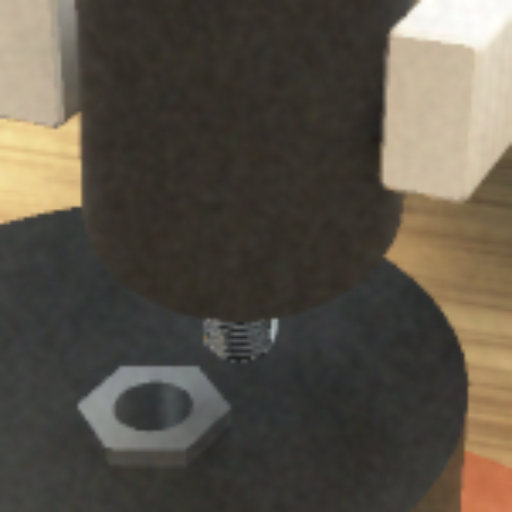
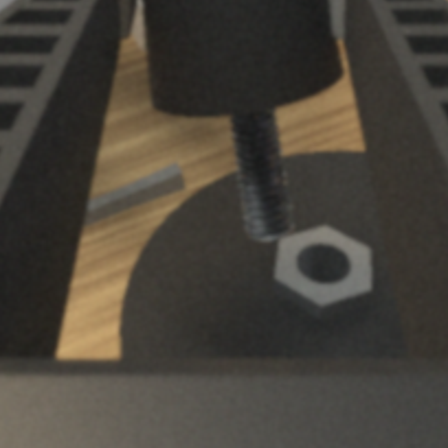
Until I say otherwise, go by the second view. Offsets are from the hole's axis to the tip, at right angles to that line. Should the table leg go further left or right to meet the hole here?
right

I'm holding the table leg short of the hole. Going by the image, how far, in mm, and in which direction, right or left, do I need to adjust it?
8.7 mm, right

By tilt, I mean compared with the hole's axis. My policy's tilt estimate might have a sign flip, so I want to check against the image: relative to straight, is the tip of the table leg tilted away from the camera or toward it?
The tip is tilted toward the camera.

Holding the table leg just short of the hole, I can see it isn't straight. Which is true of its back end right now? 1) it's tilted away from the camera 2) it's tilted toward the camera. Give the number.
1

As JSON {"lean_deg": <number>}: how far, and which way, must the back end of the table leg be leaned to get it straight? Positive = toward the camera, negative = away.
{"lean_deg": 14}

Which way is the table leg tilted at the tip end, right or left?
Right

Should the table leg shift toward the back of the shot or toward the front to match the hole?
Toward the back

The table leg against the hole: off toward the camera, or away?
toward the camera

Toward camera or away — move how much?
5.3 mm away from the camera.
